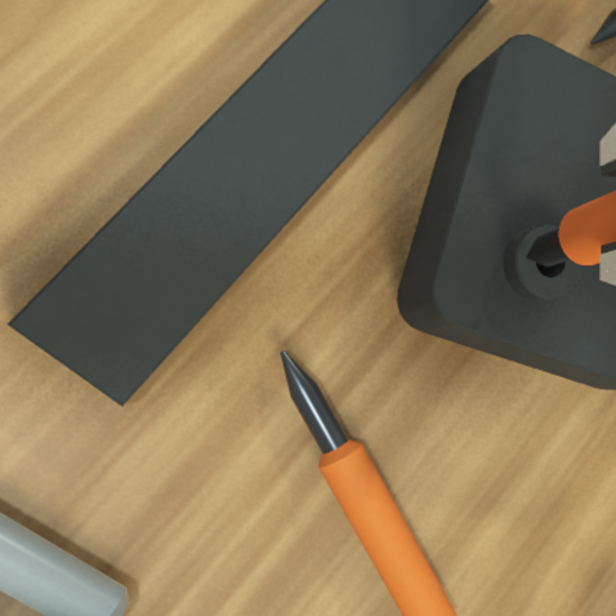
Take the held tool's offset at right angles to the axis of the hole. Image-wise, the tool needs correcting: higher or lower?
Lower

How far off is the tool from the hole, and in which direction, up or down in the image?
1.9 mm up

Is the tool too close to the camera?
Yes.

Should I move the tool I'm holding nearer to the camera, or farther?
I should move it farther.

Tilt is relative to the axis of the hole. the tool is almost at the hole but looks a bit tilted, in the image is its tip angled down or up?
its tip is angled down.
